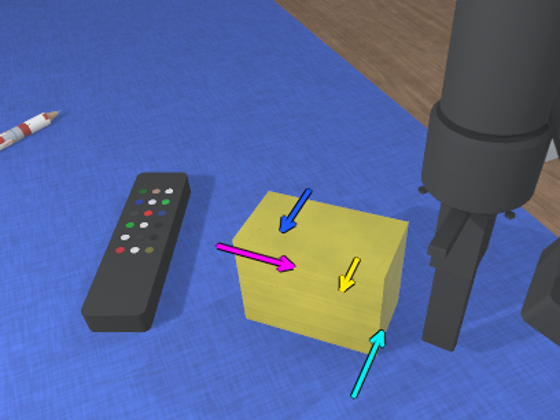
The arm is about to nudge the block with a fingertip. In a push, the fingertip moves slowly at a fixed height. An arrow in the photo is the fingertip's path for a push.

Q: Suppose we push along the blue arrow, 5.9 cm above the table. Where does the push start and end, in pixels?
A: From [308, 190] to [282, 230]

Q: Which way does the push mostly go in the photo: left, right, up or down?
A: down

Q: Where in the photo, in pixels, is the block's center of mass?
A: [322, 273]

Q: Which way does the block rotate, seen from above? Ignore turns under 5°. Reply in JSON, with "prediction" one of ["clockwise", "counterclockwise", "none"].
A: {"prediction": "counterclockwise"}
